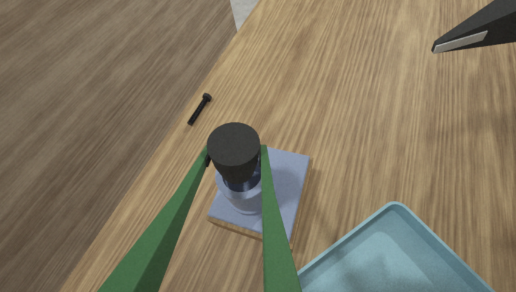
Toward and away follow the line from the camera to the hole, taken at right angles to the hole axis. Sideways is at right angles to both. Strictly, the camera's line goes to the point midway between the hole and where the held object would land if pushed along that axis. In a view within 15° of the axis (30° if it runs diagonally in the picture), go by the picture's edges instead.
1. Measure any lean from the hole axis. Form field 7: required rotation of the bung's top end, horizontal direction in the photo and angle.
Left, 9.2°

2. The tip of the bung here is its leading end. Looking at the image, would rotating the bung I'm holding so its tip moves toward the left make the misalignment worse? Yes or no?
Yes

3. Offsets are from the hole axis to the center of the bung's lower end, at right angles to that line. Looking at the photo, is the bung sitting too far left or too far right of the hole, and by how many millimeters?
Too far left, 2 mm

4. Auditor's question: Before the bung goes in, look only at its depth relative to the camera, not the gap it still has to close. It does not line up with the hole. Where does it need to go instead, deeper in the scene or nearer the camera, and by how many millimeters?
Nearer the camera, 2 mm
